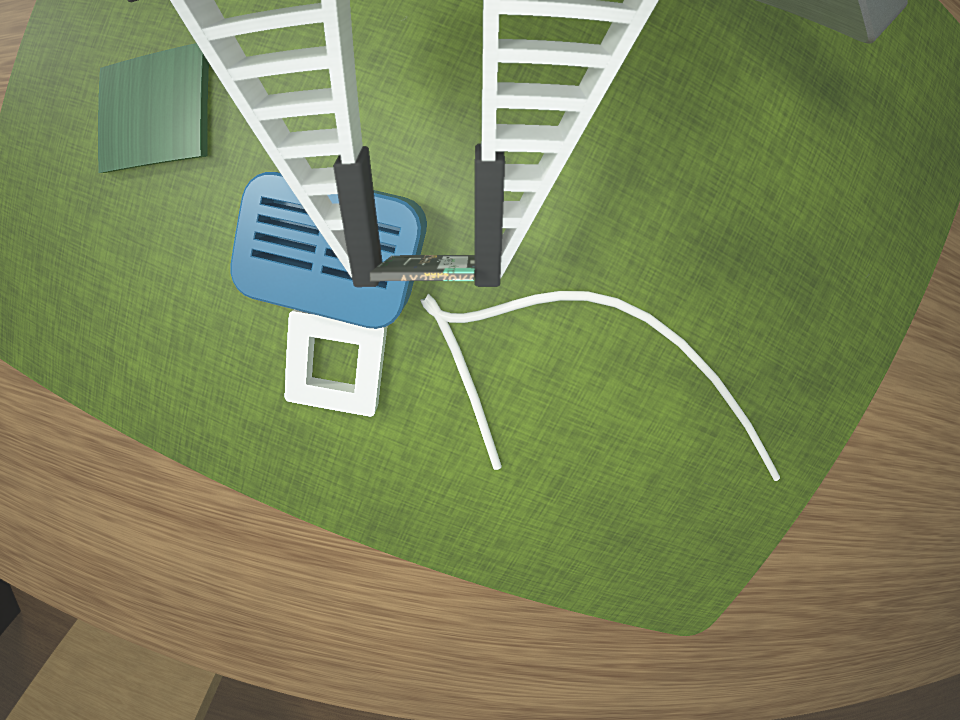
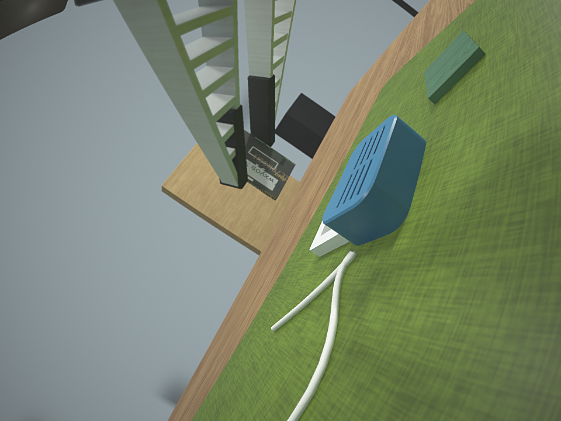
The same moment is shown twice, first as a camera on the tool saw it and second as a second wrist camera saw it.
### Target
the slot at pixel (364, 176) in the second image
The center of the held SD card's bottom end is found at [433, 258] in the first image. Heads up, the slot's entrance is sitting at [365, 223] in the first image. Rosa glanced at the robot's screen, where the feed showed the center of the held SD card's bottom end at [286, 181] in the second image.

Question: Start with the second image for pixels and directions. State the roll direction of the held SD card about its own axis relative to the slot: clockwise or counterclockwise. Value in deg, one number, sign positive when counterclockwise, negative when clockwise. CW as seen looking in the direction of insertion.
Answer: 15

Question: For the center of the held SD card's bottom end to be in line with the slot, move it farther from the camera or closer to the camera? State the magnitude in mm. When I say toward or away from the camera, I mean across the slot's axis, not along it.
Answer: Farther, 15 mm

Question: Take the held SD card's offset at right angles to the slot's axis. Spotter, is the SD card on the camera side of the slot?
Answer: Yes

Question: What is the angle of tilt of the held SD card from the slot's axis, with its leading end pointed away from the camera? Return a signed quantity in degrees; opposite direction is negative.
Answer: 0

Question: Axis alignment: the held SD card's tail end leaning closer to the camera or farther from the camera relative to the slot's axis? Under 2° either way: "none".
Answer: none

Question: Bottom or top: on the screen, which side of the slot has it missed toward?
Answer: bottom

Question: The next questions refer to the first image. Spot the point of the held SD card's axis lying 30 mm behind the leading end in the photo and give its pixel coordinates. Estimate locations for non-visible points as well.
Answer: [422, 275]

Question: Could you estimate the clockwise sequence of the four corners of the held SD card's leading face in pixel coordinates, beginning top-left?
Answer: [391, 255], [474, 254], [474, 262], [391, 262]

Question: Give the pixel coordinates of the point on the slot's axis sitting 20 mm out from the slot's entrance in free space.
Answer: [352, 227]

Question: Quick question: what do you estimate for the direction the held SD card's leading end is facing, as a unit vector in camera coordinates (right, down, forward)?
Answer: [0.00, -0.32, 0.95]

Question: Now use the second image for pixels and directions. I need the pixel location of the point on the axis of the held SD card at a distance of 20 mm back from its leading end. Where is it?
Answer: [247, 155]

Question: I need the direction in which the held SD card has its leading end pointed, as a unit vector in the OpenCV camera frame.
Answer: [0.83, 0.55, 0.13]

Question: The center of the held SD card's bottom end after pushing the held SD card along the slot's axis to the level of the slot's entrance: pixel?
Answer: [344, 221]

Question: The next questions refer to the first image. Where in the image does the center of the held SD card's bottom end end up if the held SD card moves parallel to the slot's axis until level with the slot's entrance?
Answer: [440, 246]

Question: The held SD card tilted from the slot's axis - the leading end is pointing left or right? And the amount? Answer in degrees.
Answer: 0°

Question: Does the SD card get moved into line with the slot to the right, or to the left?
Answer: left

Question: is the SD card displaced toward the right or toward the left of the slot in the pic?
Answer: toward the right
